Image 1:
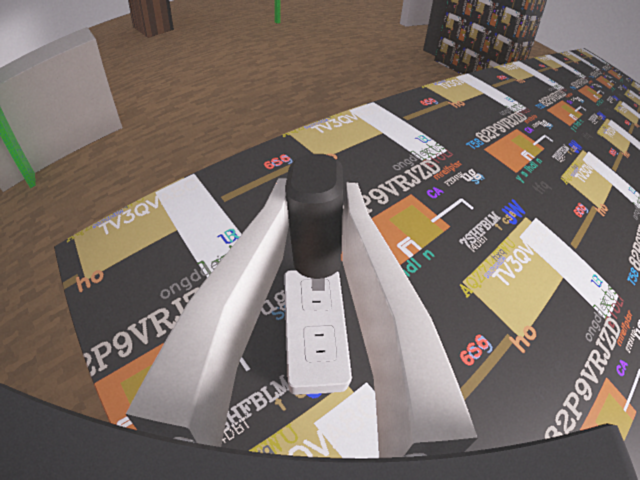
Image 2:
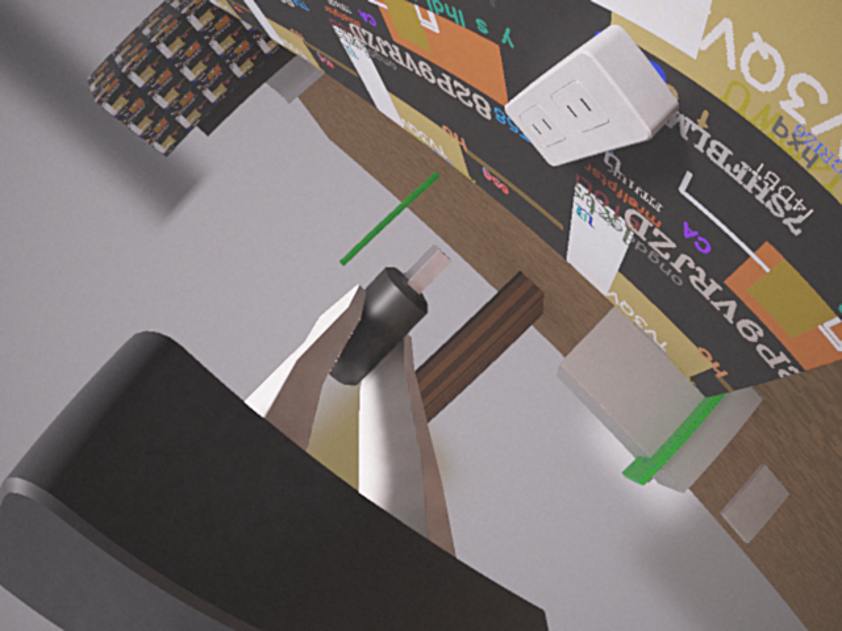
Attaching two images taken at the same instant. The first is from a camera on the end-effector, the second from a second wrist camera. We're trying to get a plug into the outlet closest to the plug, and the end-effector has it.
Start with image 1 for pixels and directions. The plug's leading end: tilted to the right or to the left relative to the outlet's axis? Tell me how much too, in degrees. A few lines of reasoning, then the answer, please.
Leading end at (319, 280)
50 mm back along its center line: (315, 199)
If it were straight, that would be at (326, 209)
The difference has a component of 12.0 px to the left
At about 2.59 px/mm, that's 12.0 / 2.59 = 4.6 mm
Its back end leans asin(4.6 / 50) = 5° that way, so its leading end points to the right
Final answer: right, 5°
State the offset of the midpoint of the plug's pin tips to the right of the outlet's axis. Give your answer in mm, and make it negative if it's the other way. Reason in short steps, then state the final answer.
Leading end at (319, 280), outlet at (320, 343)
Gap along the axis ≈ 87.2 mm
Pushed straight in, it lands at (312, 344)
Its miss has a component of 7.1 px to the left
Scale that way ≈ 1.41 px/mm
Offset = 7.1 / 1.41 = 5.0 mm
Final answer: -5.0
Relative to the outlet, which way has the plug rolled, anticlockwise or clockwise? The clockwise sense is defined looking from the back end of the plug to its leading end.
clockwise
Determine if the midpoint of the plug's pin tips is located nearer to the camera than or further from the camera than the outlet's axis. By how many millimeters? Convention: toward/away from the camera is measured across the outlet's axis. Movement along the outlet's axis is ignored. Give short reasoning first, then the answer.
Image 1: leading end at (319, 280), outlet at (320, 343)
Image 2: leading end at (442, 251), outlet at (578, 108)
Let g be the gap along the axis, d the offset away from image 1's camera, and s the offset to the right in image 1
s ≈ -5.0 mm
In image 1 it looks 30.6 mm out along the axis: 0.37 g + 0.93 d + 0.03 s = 30.6
In image 2 it looks 74.1 mm out along the axis: 0.85 g + 0.5 d - 0.17 s = 74.1
Solving: g = 87.1 mm, d = -1.6 mm
Final answer: nearer, 1.6 mm
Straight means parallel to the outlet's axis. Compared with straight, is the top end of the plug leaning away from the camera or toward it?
Away
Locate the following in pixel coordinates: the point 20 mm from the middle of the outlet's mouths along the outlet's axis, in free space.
(321, 332)
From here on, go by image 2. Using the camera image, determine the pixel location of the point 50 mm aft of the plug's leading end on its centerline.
(355, 341)
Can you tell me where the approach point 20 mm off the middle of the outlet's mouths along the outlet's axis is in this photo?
(549, 134)
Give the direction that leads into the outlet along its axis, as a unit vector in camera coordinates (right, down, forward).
[0.72, -0.69, -0.03]
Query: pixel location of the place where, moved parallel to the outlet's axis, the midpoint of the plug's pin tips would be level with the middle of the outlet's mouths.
(587, 117)
